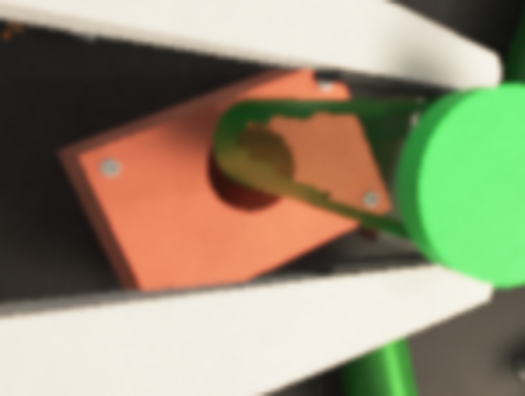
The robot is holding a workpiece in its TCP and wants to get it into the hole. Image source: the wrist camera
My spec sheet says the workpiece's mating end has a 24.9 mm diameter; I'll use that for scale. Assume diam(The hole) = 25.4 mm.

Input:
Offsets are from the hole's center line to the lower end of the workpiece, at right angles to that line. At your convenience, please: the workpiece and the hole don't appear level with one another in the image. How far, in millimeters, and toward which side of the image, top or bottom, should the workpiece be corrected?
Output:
Toward the bottom, 7.8 mm
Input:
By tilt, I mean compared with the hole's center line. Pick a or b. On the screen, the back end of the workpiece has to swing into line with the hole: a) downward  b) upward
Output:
b
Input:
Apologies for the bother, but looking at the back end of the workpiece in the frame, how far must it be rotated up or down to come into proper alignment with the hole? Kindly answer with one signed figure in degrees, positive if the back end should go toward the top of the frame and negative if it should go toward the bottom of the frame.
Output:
+2°
